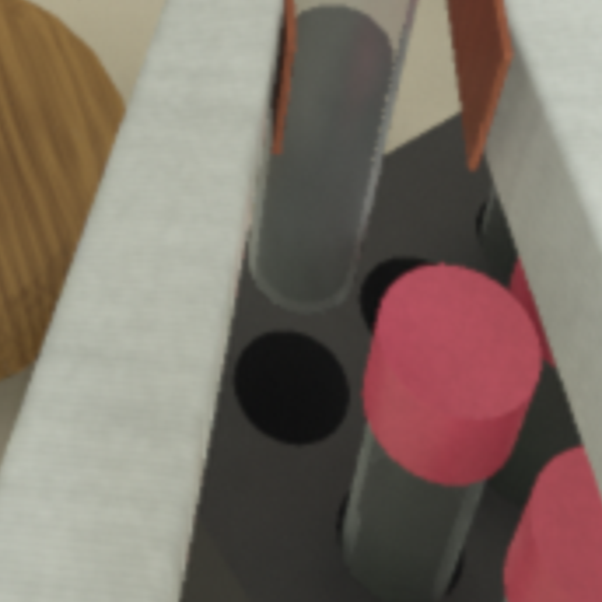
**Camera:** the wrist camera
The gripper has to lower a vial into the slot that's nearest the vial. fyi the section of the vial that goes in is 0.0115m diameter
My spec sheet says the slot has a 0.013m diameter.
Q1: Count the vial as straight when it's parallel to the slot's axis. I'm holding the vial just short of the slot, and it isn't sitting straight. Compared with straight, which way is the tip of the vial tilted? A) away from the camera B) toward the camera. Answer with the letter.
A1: A

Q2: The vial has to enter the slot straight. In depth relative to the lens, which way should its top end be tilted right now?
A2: Away from the lens

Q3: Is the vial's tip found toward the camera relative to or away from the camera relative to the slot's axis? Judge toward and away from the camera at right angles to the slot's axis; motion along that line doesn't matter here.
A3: away

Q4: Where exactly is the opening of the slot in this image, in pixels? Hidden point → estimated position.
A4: (291, 386)

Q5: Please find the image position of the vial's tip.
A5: (300, 265)

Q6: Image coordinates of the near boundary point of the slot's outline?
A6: (282, 442)

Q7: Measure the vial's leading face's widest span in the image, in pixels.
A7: 101

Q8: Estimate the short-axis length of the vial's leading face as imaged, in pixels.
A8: 88

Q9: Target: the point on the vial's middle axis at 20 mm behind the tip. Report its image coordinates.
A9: (317, 171)

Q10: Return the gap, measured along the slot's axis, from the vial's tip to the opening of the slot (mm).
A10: 18.5

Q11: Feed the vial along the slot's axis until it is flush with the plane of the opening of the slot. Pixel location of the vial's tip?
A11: (287, 350)

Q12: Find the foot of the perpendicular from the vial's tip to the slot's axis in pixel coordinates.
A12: (304, 301)
